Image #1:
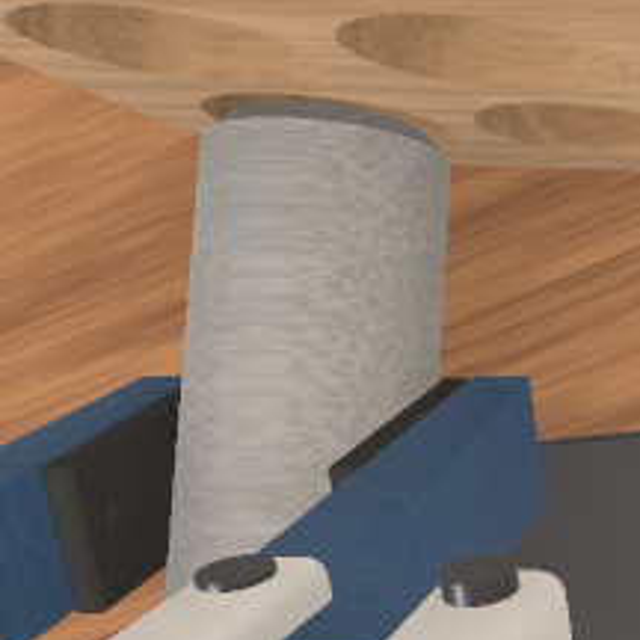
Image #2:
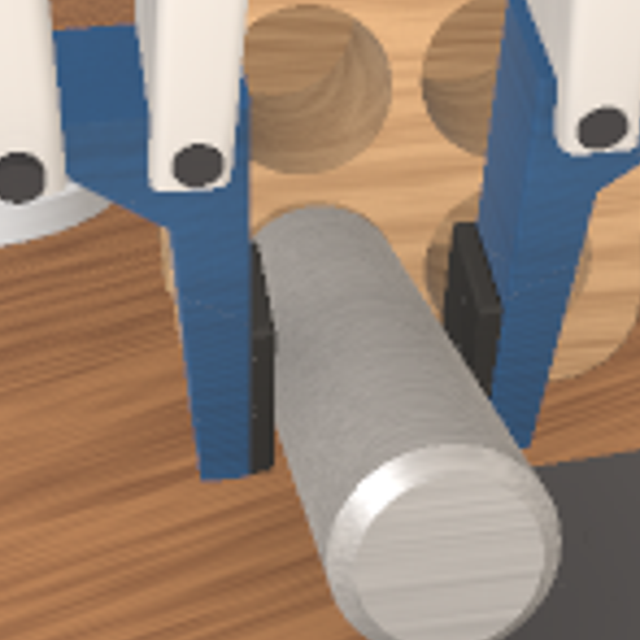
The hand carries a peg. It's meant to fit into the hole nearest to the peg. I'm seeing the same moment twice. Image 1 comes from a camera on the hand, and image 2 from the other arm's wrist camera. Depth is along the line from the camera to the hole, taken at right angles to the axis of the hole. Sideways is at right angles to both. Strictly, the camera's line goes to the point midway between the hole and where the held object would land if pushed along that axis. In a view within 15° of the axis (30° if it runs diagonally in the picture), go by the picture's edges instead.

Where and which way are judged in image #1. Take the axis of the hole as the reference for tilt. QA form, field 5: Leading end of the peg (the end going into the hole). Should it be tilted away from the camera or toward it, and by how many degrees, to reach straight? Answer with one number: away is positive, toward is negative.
-4°
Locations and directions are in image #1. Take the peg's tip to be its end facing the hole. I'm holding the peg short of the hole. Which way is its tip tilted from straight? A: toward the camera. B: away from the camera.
B
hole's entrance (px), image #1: (332, 123)
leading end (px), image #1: (331, 130)
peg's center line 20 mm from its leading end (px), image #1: (316, 349)
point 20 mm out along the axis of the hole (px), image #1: (317, 344)
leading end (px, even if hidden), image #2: (314, 280)
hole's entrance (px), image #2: (312, 280)
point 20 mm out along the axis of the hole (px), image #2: (335, 350)
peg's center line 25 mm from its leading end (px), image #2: (350, 356)
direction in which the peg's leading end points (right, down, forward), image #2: [-0.10, -0.31, 0.94]
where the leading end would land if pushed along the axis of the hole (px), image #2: (313, 278)
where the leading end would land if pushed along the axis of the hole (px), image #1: (332, 122)
